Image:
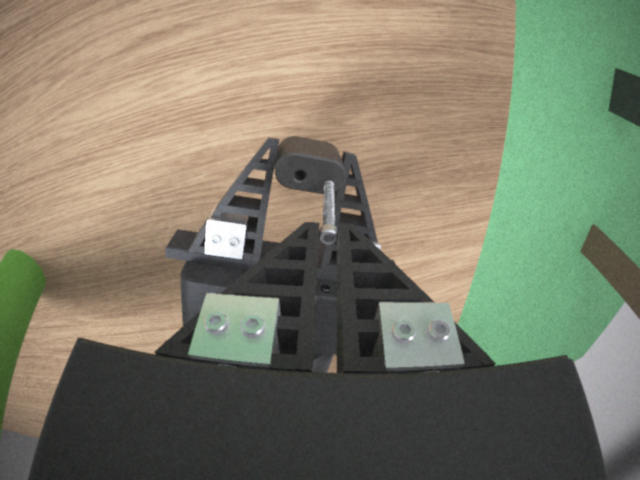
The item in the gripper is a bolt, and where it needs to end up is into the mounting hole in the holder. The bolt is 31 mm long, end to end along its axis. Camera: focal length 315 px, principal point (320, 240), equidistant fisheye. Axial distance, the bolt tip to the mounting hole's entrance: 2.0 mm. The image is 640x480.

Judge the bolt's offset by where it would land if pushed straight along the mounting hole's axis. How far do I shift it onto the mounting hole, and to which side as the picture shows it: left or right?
10.8 mm to the left
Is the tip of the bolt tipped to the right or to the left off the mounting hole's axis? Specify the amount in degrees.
7° right
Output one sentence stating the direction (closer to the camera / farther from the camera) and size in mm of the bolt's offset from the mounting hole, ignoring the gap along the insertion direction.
The bolt is 4.5 mm farther from the camera.
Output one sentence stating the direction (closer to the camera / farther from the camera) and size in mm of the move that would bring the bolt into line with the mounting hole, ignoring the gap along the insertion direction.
Move it 4.5 mm closer to the camera.
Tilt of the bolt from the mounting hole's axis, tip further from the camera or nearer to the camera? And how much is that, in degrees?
5° nearer
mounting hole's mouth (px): (300, 176)
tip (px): (329, 184)
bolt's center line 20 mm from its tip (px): (328, 216)
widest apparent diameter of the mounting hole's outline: 12 px
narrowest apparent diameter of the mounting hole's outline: 10 px
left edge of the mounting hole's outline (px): (294, 177)
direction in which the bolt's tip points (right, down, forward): [0.03, -0.67, 0.74]
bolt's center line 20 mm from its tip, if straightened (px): (334, 211)
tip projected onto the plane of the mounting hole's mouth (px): (328, 182)
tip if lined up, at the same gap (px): (300, 178)
